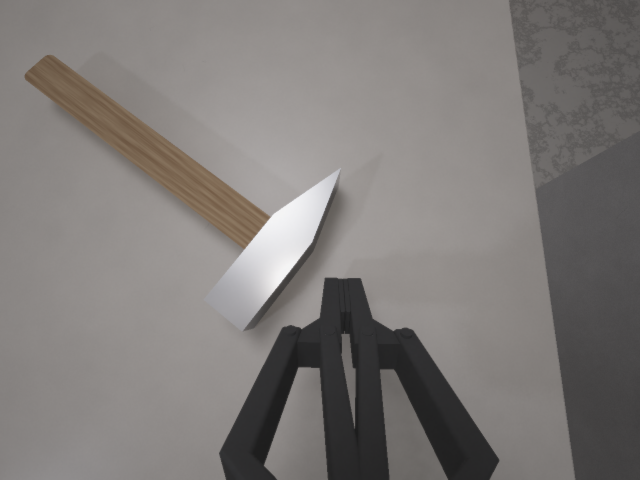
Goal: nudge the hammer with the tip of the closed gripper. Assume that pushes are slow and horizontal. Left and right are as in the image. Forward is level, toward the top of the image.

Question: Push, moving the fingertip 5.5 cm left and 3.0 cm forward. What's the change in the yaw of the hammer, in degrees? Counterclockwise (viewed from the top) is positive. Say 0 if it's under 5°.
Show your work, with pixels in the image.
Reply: The push goes from (342, 289) to (240, 233).
In the image, it goes mostly left.
The center of mass is at (261, 243).
The push's line passes through the center of mass.
Pushing left, through the center of mass, slides it with almost no turn.
Answer: 0

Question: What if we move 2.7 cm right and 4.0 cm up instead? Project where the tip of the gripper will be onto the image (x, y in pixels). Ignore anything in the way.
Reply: (418, 282)

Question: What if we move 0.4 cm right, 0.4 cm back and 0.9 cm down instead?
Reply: (349, 298)

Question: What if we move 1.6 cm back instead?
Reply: (342, 321)

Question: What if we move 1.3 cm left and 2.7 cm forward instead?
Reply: (318, 238)
